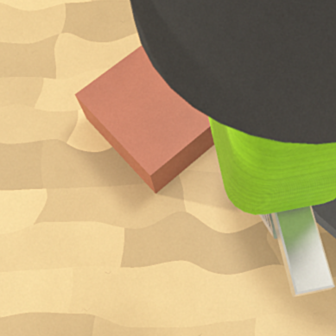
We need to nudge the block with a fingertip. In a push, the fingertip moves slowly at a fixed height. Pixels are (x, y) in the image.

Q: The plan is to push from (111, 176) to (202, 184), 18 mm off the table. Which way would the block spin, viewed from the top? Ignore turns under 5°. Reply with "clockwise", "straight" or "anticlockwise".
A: anticlockwise
